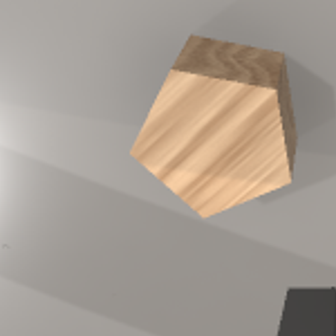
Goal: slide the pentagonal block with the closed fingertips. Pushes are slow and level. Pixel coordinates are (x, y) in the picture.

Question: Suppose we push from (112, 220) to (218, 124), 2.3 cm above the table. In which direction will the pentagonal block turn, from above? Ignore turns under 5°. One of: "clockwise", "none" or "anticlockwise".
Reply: none
